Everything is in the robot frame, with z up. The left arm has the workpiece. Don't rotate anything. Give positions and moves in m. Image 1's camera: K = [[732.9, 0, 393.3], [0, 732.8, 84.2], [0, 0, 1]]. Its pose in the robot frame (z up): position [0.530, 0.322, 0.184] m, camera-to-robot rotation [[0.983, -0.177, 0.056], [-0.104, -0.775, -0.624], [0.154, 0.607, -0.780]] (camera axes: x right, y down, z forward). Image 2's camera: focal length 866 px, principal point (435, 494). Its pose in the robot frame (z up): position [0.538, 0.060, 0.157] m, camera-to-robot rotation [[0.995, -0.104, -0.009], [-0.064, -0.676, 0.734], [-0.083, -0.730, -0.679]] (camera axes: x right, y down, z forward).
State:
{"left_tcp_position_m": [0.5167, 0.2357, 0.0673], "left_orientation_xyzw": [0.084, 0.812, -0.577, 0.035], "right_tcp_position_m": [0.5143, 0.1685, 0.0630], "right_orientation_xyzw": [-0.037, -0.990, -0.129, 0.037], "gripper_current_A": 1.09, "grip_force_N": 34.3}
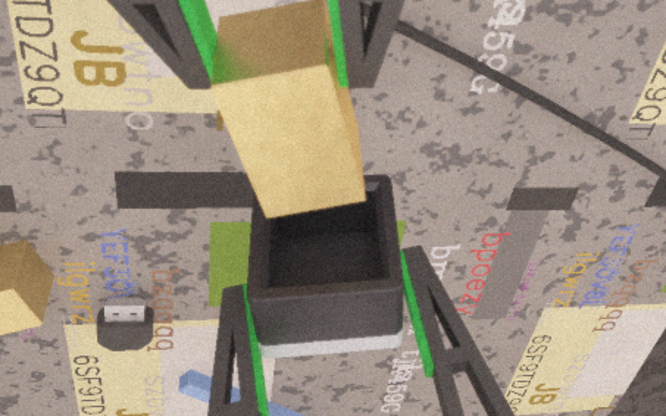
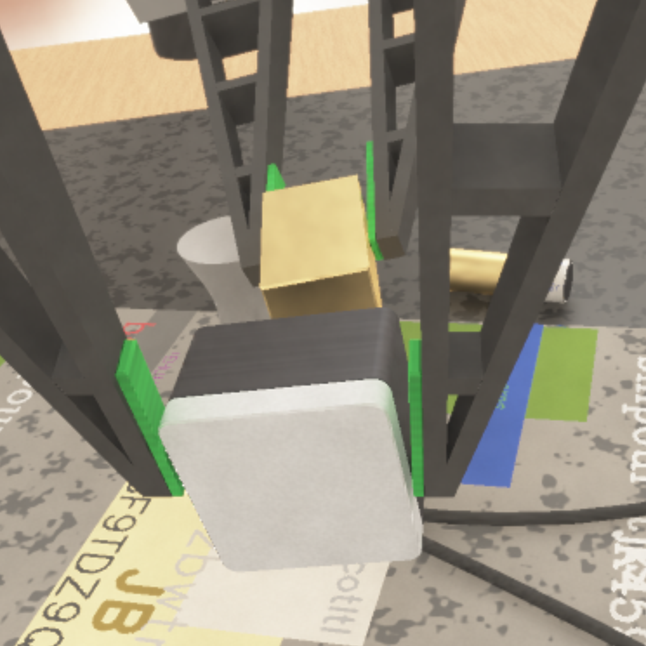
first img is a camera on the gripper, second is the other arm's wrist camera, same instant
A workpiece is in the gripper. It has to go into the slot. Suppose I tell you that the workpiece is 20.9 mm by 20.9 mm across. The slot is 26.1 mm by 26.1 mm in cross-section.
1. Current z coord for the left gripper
0.0673
